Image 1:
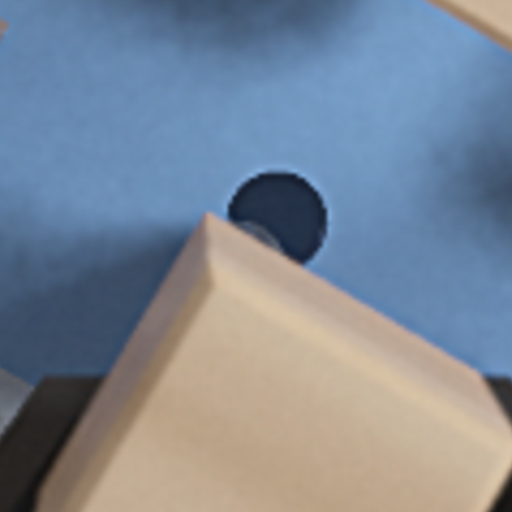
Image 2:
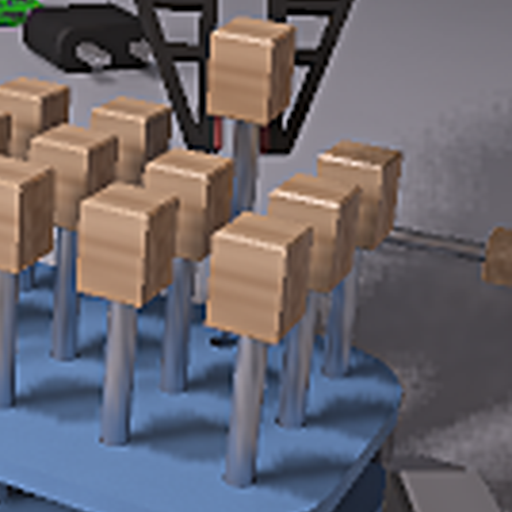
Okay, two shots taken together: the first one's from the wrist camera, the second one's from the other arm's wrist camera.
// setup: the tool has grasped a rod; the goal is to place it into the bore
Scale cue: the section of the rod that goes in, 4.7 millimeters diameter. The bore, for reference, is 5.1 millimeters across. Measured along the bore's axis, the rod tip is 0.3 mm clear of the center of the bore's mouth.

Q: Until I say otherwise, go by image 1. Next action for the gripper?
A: Tilt the rod's tail end 4° down in the image, pivoting on its leading end. Move the rod 2.0 mm right and 2.2 mm up in the image. Then guide it straight in.
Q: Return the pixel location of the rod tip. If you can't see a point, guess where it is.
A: (237,266)
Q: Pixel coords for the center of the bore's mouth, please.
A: (277,221)
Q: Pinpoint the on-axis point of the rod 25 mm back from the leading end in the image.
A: (248,343)
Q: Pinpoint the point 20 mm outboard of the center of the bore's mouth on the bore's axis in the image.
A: (277,306)
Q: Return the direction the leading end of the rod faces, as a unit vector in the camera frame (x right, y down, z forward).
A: [-0.05, 0.02, 1.00]
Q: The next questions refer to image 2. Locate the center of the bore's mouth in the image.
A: (222,342)
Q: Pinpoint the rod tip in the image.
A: (232,336)
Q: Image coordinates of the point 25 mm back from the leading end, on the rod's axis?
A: (241,213)
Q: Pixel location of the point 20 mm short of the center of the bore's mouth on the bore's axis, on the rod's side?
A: (232,241)
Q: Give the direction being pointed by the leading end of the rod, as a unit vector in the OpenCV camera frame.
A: [-0.01, 0.91, 0.41]
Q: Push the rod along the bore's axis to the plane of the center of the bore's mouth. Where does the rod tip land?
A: (231,337)
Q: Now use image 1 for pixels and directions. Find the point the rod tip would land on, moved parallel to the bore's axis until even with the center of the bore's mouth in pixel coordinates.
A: (237,265)
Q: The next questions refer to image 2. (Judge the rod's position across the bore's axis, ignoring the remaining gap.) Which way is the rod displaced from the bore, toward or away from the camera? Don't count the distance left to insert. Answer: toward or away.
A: away
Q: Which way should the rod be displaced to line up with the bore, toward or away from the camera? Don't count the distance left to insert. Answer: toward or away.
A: toward
